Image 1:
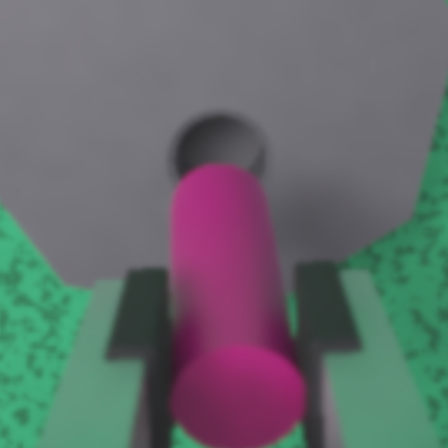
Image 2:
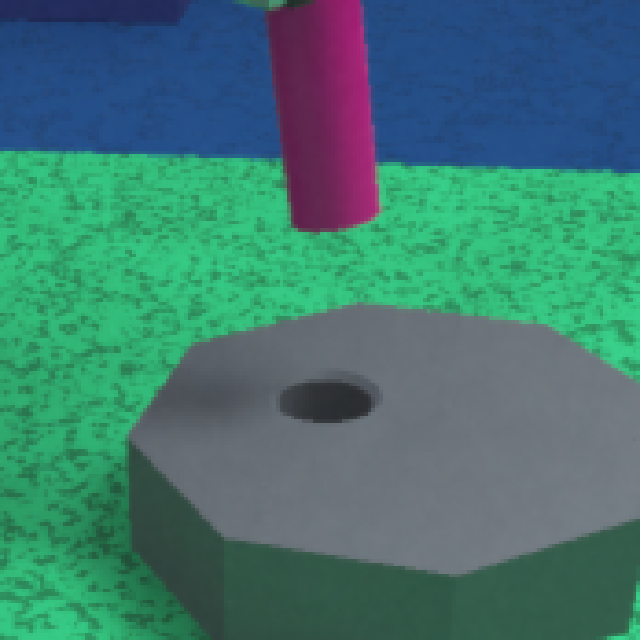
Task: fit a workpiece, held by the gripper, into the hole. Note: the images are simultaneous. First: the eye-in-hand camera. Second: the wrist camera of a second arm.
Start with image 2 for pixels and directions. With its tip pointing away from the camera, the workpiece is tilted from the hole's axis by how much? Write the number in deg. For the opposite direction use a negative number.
-6
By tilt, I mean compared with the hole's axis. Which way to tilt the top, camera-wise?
Toward the camera.
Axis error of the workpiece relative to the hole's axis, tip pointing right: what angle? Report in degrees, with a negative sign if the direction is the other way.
+9
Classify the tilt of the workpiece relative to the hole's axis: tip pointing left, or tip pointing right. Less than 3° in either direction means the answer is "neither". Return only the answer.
Right
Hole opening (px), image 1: [220, 162]
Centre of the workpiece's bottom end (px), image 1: [219, 207]
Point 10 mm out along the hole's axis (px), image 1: [220, 172]
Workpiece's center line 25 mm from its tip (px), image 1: [226, 274]
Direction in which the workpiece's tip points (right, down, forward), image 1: [-0.02, -0.46, 0.89]
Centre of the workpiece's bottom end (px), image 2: [335, 217]
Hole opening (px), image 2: [325, 395]
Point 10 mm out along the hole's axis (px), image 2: [327, 352]
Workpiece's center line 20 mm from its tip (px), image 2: [323, 113]
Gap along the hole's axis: 39.3 mm
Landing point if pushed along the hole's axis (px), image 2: [327, 396]
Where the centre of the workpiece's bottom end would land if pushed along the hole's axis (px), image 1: [220, 159]
